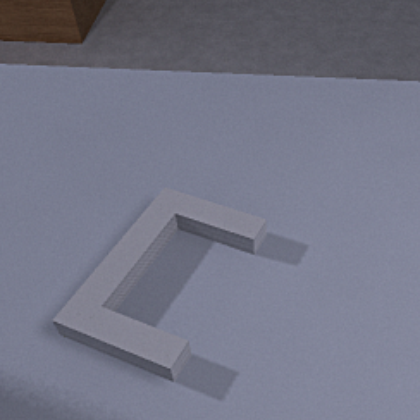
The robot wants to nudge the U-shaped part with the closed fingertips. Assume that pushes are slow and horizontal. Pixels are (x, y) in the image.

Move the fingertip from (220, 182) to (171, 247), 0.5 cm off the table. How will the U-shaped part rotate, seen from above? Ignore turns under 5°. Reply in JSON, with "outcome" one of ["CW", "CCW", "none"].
{"outcome": "none"}
